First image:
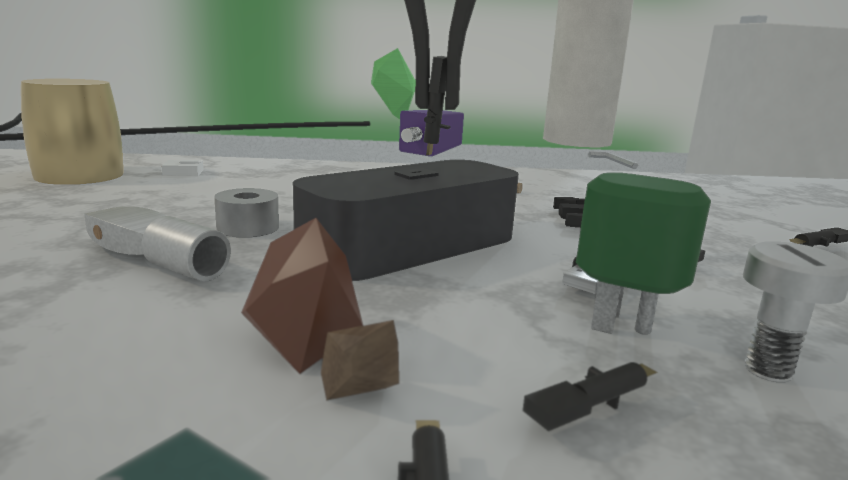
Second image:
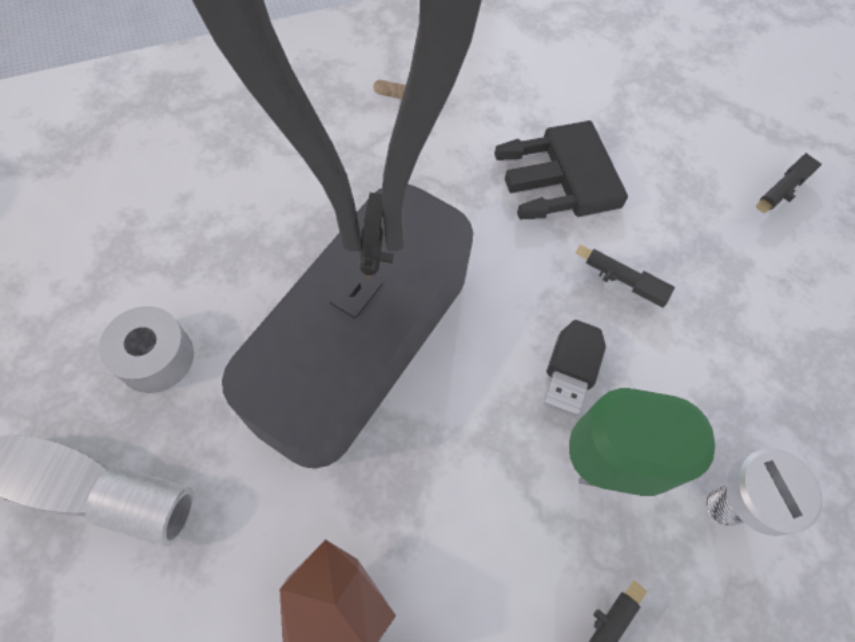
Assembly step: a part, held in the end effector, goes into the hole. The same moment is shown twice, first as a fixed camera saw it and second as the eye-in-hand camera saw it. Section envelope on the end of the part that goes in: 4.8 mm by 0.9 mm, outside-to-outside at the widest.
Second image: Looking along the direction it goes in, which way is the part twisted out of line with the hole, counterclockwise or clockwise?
It's twisted 26° counterclockwise out of line.

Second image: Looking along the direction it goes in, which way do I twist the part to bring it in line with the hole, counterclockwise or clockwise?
Twist it 26° clockwise.

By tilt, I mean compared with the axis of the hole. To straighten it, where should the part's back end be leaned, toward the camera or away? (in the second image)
It should be leaned away from the camera.

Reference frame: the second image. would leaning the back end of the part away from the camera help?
yes

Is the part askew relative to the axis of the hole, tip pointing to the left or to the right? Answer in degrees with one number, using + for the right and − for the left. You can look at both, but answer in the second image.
-5

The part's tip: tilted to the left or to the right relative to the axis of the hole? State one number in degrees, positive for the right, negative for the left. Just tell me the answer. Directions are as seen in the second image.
-5

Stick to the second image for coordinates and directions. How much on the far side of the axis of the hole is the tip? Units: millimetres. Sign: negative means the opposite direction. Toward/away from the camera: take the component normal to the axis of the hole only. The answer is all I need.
2
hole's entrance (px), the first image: (416, 172)
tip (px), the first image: (429, 154)
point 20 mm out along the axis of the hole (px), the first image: (419, 121)
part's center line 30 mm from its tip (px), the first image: (439, 77)
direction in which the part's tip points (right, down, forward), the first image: [-0.12, 0.91, 0.40]
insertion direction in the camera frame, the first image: [-0.05, 0.95, 0.32]
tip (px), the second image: (368, 273)
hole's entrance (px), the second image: (356, 291)
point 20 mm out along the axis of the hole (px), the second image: (351, 257)
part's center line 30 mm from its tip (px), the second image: (373, 222)
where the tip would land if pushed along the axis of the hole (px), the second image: (369, 284)
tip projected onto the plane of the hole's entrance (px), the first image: (428, 172)

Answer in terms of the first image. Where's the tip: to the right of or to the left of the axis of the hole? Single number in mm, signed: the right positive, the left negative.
5
